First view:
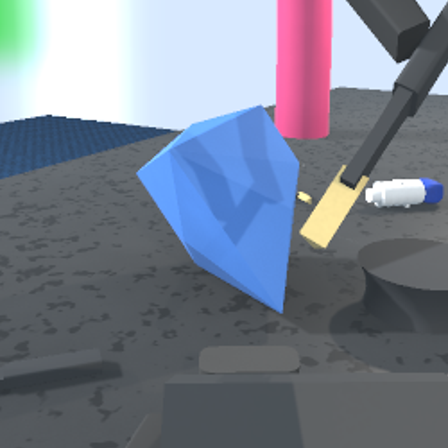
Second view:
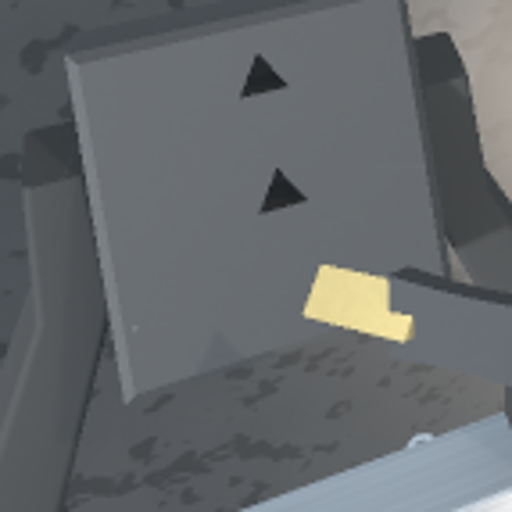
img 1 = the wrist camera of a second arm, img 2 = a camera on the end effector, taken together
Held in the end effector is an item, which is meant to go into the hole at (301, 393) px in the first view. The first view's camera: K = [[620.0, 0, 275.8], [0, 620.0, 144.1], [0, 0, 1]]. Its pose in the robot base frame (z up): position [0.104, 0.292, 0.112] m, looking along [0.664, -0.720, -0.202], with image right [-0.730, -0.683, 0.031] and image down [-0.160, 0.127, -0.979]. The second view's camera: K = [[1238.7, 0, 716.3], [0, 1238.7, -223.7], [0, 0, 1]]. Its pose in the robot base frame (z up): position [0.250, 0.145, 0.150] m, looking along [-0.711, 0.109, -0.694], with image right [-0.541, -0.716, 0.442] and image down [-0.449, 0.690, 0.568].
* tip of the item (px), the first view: [312, 243]
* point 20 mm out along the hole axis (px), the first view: [298, 275]
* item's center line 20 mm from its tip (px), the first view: [375, 144]
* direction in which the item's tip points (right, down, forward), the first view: [-0.55, 0.77, -0.32]
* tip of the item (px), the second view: [321, 292]
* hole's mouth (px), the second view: [261, 79]
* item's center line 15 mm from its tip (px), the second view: [434, 320]
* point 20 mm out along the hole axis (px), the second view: [278, 115]
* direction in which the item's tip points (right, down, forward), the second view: [-0.85, 0.05, 0.52]
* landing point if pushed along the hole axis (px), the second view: [299, 231]
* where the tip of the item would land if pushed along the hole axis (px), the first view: [317, 382]
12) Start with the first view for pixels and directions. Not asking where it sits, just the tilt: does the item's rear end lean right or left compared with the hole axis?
right
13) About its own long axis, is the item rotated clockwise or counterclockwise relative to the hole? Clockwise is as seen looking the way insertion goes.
clockwise
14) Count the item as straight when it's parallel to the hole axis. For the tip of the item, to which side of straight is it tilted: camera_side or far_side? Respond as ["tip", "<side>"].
["tip", "far_side"]
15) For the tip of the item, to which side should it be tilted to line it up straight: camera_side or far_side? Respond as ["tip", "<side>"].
["tip", "camera_side"]
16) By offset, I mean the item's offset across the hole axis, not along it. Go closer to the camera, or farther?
Farther.
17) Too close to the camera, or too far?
Too close.
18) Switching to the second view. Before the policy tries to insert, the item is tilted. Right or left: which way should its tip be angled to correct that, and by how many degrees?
Right, 33.9 degrees
